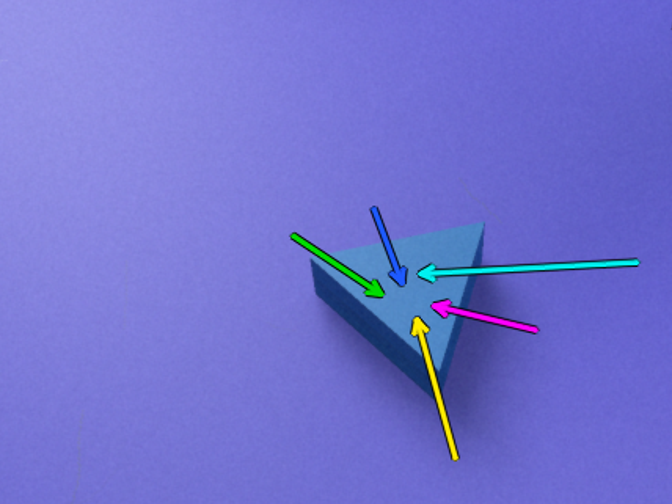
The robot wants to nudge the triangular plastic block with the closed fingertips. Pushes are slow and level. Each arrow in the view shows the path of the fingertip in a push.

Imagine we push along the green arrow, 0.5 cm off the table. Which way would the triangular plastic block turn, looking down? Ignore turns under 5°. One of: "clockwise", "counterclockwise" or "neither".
counterclockwise
